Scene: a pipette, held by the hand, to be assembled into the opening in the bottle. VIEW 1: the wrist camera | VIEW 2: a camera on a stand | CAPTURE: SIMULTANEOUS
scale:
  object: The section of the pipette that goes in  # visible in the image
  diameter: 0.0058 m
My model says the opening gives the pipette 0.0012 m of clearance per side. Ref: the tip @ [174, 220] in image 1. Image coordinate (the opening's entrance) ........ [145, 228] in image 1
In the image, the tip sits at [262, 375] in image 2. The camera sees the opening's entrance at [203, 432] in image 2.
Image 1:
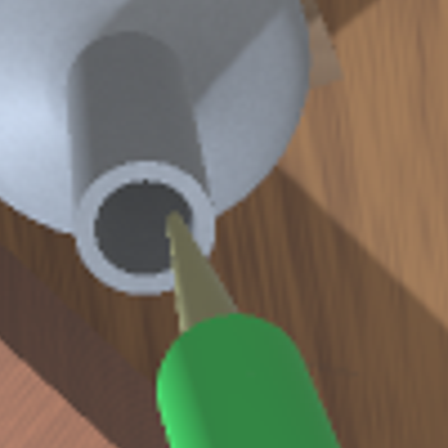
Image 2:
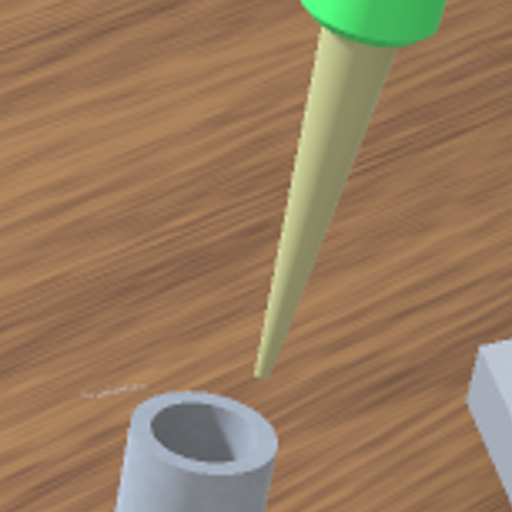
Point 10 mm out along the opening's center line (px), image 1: [151, 281]
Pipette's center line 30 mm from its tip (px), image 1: [229, 378]
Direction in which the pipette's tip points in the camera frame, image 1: [-0.07, -0.13, 0.99]
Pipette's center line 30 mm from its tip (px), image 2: [364, 23]
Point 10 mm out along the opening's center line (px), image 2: [224, 320]
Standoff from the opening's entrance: 5.5 mm
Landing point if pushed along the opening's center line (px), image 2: [250, 435]
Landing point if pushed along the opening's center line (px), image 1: [170, 192]

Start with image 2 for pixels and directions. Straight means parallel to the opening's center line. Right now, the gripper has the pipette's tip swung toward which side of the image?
Left

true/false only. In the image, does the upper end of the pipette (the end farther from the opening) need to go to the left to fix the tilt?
true

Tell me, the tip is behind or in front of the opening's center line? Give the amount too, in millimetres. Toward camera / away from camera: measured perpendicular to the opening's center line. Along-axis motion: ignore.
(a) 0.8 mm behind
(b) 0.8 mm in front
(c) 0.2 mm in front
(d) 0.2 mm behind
a
